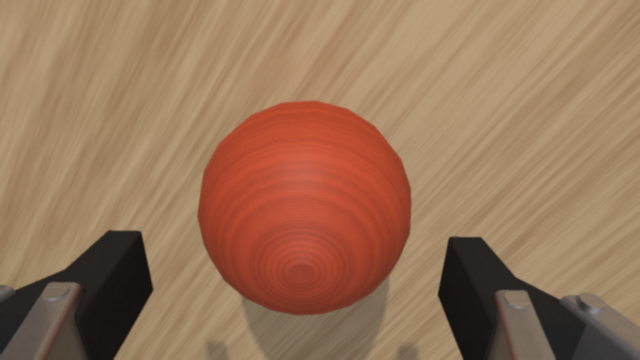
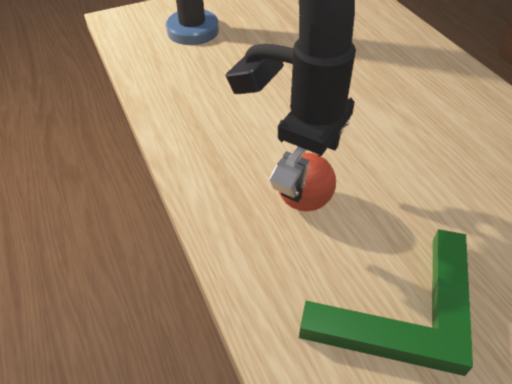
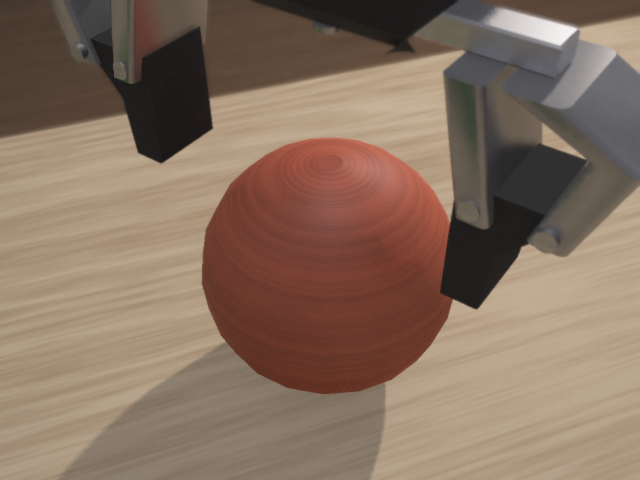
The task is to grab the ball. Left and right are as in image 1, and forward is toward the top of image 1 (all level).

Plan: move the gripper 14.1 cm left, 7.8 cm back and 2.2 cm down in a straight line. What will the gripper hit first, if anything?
The ball
